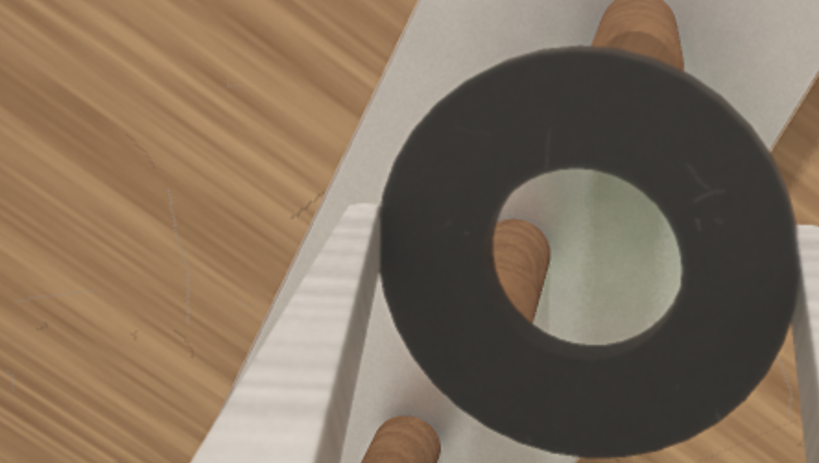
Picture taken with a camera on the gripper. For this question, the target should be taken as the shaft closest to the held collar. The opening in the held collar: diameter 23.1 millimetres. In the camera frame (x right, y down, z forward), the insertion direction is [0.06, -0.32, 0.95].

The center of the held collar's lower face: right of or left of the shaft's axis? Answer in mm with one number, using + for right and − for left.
-4.6
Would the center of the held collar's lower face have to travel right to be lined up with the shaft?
Yes
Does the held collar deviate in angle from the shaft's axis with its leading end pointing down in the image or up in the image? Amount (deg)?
0 deg
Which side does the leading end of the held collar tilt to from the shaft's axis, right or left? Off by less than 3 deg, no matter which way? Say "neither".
Right
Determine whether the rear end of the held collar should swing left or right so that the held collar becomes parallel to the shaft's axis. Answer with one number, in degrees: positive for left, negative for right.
-7
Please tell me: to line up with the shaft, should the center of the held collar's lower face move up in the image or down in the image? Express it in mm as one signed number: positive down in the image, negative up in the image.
-14.8
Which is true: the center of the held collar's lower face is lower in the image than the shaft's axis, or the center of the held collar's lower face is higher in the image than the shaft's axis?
Lower
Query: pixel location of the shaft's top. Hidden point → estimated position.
(634,71)
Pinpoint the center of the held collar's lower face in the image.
(587,254)
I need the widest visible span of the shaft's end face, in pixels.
80 px
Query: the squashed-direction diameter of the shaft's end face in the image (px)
79 px
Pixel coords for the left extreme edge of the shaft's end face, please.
(594,71)
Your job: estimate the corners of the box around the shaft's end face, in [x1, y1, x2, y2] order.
[594, 31, 674, 111]
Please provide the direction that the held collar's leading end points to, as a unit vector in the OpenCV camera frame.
[0.18, -0.31, 0.93]
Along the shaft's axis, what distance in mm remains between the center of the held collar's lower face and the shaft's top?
Can't tell exactly when looking along the axis: about 36 to 53 mm. A look from the side would help.
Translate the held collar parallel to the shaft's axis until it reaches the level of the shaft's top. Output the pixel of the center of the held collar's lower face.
(603,166)
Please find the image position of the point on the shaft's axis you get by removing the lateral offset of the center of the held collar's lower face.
(628,132)
